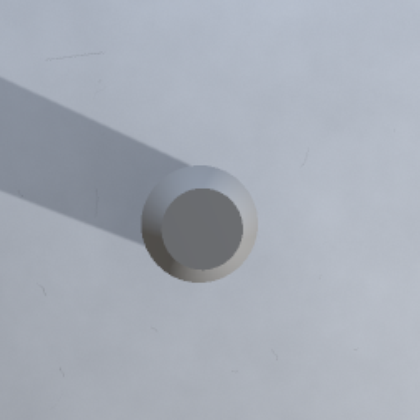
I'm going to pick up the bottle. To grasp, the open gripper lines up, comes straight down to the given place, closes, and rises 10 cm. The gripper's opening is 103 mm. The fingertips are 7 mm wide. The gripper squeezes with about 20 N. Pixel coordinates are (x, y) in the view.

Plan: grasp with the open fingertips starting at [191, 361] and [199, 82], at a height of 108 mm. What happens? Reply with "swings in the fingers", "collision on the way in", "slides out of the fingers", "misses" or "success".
success
